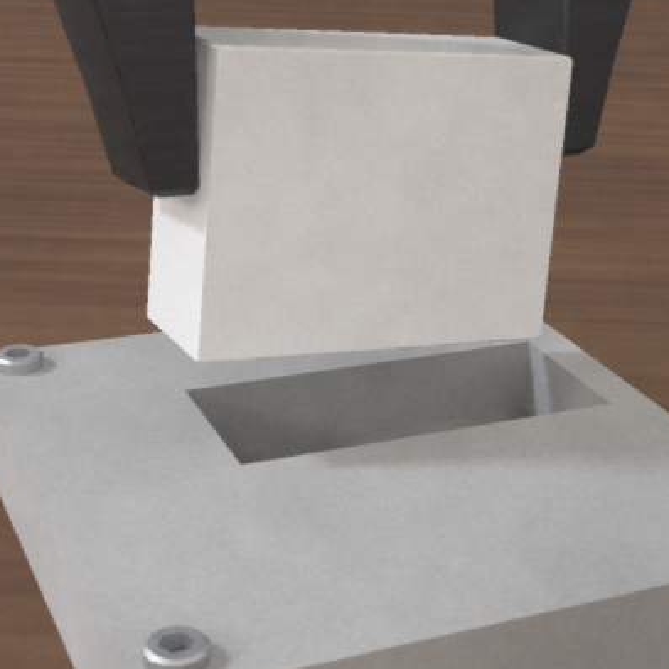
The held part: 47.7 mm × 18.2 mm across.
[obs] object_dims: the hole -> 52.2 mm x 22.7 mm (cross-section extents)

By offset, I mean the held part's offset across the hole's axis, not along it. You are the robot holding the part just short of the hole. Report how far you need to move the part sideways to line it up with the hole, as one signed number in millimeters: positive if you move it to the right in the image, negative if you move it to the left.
+7 mm

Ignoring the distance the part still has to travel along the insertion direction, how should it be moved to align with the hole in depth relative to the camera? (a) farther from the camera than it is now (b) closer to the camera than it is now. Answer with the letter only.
a

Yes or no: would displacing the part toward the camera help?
No

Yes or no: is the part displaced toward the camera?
Yes

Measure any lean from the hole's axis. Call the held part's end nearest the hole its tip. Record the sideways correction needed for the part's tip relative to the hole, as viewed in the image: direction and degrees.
Right, 3°

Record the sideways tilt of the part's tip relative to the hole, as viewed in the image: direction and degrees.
Left, 3°

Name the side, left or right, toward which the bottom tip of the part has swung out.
left

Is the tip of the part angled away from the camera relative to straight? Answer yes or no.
no
